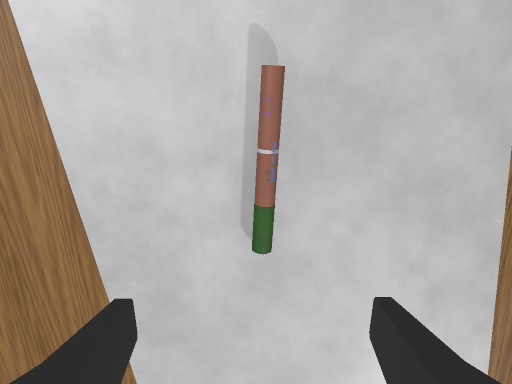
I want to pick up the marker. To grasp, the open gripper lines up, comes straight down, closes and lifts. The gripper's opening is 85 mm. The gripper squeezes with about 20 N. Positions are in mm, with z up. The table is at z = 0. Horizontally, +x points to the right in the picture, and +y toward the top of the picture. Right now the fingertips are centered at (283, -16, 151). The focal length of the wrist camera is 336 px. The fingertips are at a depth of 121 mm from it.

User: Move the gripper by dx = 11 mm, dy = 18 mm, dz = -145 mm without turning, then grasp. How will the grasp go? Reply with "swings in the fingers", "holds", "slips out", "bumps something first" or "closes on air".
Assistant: holds

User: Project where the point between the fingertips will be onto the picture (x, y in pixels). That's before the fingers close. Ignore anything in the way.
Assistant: (267, 167)

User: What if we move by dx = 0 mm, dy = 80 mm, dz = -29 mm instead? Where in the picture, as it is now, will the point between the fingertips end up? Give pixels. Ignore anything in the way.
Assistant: (253, 81)

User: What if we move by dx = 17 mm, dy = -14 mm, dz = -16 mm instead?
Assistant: (293, 318)
